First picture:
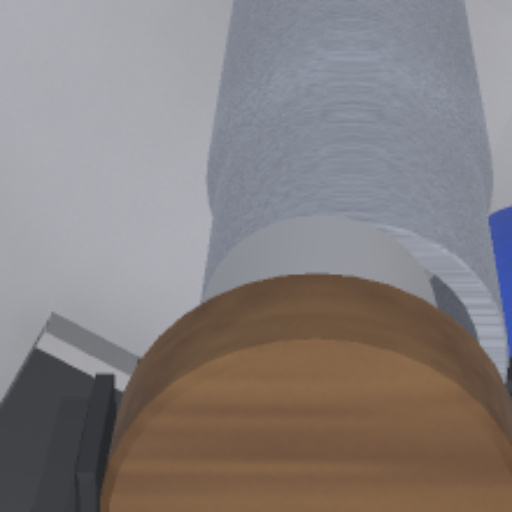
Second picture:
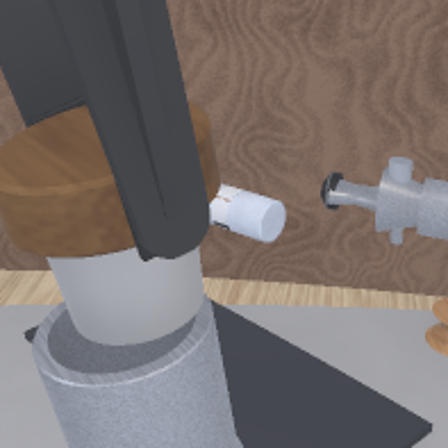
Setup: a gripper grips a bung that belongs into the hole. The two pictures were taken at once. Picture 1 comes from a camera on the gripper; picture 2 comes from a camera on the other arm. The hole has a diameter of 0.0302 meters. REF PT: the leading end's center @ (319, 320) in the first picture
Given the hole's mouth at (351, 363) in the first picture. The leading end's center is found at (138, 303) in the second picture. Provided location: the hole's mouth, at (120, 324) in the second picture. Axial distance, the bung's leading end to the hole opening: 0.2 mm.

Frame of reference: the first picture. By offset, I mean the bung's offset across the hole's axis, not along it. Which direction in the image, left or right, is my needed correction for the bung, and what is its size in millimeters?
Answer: Right, 4 mm
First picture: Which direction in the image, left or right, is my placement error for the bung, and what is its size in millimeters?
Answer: Left, 4 mm
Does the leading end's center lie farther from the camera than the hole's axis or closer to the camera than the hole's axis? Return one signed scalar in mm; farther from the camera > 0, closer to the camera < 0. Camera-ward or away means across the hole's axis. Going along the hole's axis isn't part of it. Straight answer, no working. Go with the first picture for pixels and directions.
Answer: -6
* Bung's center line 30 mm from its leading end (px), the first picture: (315, 485)
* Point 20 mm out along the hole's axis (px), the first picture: (352, 470)
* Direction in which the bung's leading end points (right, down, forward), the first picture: [-0.01, -0.33, 0.94]
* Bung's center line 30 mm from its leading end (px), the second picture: (103, 171)
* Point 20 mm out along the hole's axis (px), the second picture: (96, 237)
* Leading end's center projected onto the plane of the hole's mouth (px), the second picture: (138, 304)
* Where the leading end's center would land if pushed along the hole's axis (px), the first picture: (319, 319)
